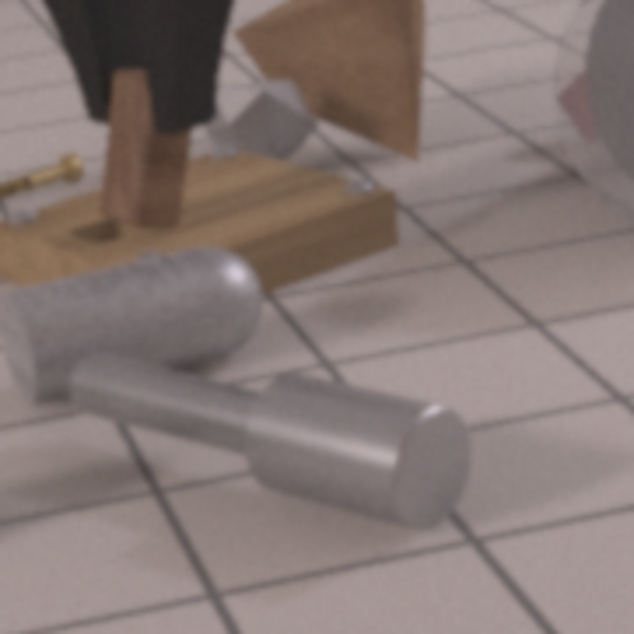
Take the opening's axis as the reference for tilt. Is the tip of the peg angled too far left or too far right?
Too far left
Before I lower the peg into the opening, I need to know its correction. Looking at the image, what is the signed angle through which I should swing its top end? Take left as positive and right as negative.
15°
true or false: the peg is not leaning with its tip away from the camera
true
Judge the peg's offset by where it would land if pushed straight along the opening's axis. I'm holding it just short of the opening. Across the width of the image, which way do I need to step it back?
To the left.
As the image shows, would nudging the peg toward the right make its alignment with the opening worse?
Yes
